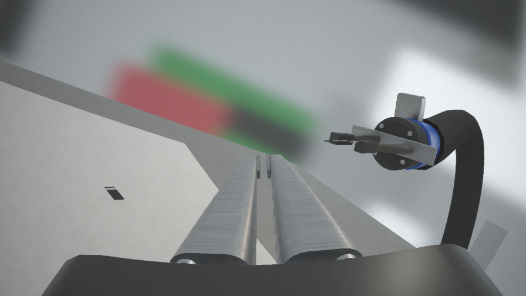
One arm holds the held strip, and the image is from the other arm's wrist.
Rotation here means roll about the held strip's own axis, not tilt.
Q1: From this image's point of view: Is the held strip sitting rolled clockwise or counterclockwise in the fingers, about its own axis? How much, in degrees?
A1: Counterclockwise, 13 deg

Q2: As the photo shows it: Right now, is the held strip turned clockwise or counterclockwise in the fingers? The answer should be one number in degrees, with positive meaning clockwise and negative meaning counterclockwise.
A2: -13

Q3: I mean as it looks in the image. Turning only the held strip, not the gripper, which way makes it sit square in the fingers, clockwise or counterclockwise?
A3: Clockwise
